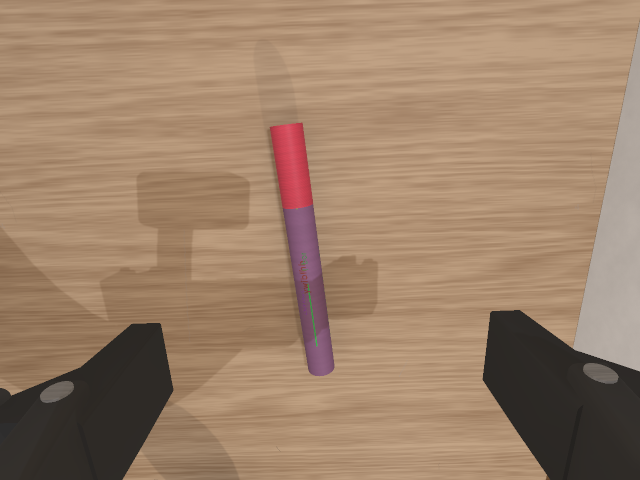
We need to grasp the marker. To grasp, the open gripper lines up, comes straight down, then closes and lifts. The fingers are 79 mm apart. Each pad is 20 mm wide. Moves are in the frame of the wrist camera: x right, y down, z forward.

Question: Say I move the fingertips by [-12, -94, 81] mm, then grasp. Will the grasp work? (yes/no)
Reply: no

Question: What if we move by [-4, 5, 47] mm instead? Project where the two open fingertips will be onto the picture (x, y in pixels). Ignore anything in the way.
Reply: [211, 331] and [418, 323]

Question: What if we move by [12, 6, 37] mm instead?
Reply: [246, 340] and [471, 332]
